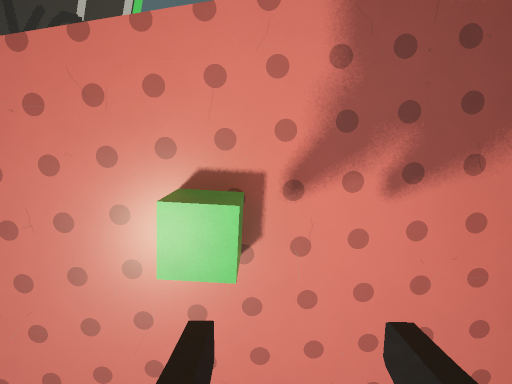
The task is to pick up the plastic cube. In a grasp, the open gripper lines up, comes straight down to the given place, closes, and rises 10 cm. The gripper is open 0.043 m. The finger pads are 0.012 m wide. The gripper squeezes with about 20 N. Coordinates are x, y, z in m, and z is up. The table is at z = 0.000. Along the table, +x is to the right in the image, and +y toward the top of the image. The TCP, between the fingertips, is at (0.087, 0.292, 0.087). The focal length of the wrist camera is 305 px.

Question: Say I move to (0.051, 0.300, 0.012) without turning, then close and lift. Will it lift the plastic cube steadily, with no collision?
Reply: Yes

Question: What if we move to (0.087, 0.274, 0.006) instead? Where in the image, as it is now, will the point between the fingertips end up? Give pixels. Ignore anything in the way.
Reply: (278, 272)

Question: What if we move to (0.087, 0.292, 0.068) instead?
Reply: (291, 300)

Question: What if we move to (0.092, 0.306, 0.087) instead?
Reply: (319, 290)

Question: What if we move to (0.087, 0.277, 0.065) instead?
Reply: (289, 338)
